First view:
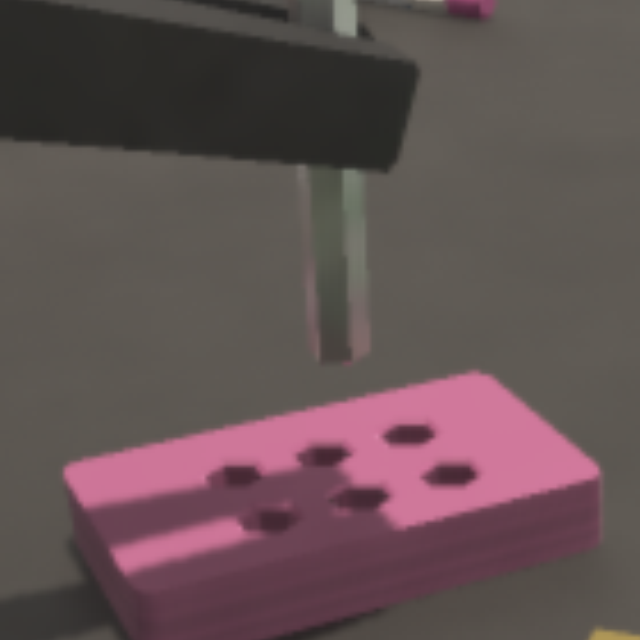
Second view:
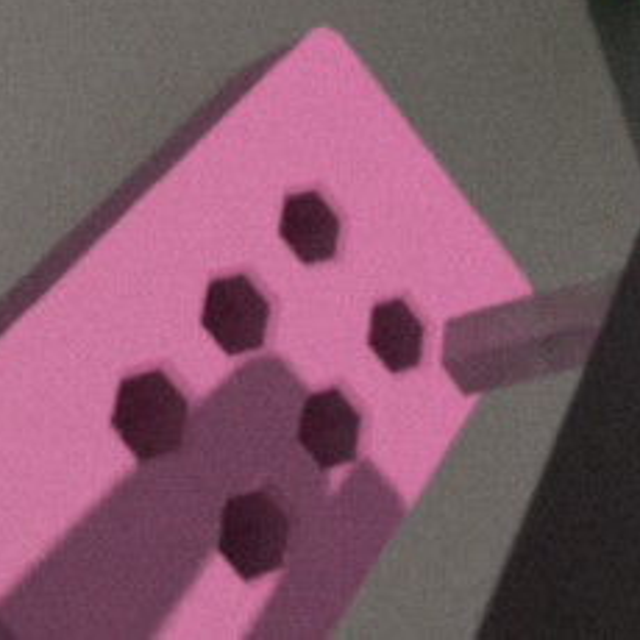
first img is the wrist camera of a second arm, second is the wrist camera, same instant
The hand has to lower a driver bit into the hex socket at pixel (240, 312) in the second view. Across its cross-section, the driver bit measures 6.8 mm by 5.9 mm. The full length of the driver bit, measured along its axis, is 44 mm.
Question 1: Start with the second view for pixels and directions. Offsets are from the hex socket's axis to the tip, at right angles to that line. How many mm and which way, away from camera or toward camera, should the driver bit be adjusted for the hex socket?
4.2 mm toward the camera.
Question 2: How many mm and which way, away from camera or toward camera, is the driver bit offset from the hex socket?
4.2 mm away from the camera.
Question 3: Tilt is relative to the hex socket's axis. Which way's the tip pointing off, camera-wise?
Toward the camera.
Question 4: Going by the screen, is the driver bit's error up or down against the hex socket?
The error is down on the screen.
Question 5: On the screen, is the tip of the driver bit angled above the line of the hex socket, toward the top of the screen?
Yes
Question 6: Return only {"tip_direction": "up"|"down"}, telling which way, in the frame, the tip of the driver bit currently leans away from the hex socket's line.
{"tip_direction": "up"}
